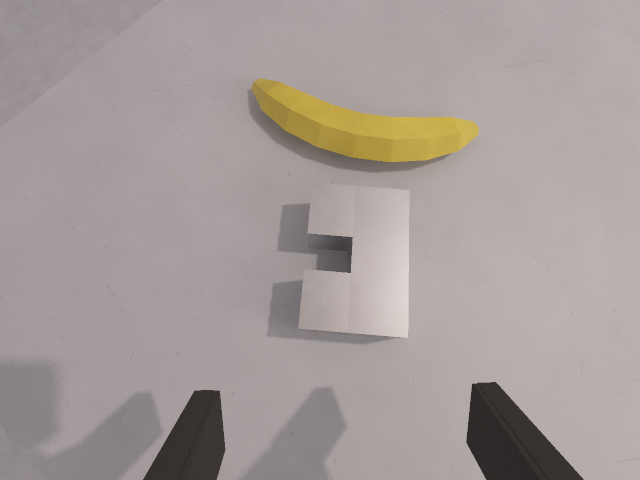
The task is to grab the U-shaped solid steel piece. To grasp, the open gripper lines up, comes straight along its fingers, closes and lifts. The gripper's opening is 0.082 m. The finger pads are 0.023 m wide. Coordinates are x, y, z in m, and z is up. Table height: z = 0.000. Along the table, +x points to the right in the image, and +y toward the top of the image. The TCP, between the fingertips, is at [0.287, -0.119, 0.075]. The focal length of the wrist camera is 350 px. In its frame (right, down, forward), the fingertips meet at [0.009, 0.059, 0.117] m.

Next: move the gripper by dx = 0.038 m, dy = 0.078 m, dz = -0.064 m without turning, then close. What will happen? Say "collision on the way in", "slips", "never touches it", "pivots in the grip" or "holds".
collision on the way in
